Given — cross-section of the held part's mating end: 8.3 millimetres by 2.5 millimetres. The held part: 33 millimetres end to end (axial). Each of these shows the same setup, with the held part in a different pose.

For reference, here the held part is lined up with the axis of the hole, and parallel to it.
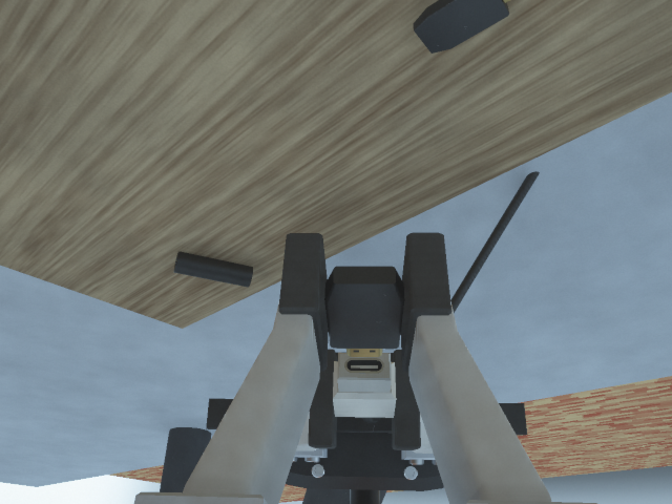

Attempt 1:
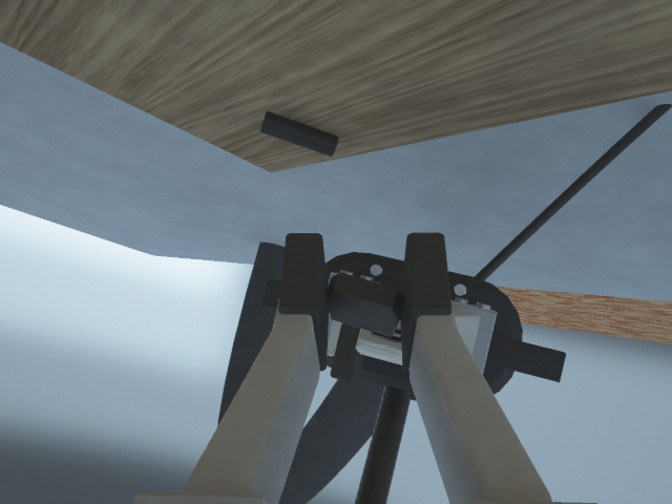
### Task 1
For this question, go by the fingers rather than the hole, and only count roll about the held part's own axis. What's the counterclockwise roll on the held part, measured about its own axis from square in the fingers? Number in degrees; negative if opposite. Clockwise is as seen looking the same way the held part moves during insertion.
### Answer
-16.1
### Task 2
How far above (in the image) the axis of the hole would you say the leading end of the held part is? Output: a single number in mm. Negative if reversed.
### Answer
1.1
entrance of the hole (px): (387, 332)
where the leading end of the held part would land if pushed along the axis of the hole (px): (365, 328)
